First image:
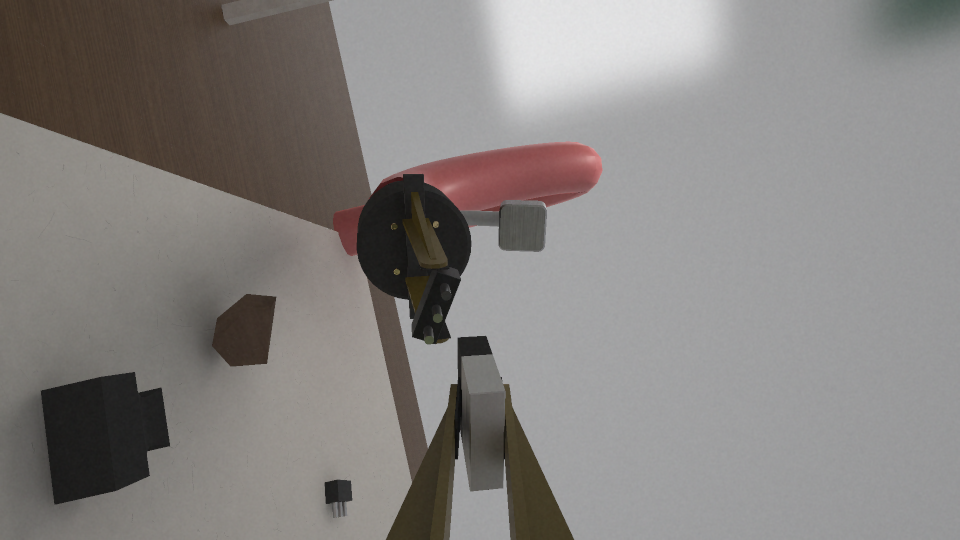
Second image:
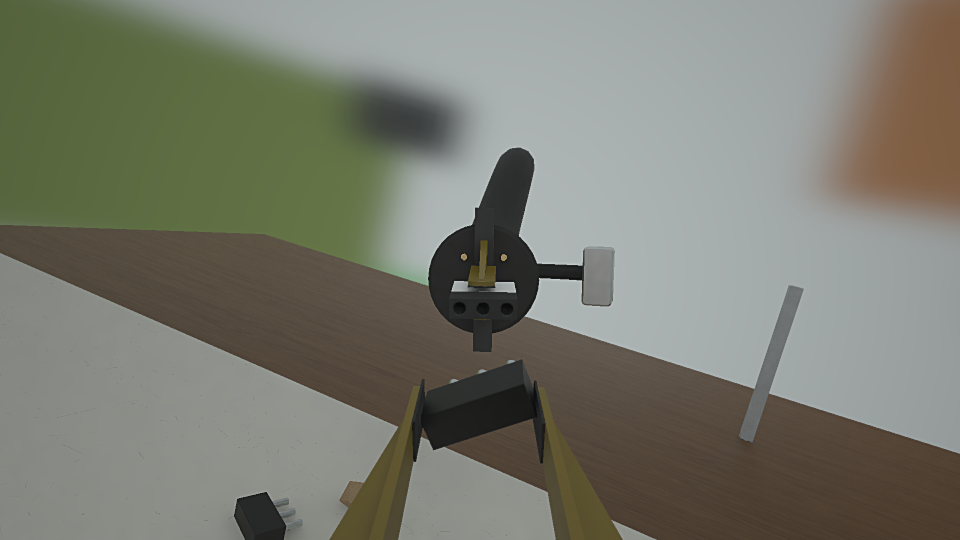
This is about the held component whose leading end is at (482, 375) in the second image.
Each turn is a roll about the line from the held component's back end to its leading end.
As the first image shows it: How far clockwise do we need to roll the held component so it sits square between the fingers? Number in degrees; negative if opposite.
-22

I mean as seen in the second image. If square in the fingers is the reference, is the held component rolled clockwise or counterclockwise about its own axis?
Counterclockwise

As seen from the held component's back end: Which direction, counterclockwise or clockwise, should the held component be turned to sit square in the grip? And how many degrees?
22 degrees clockwise
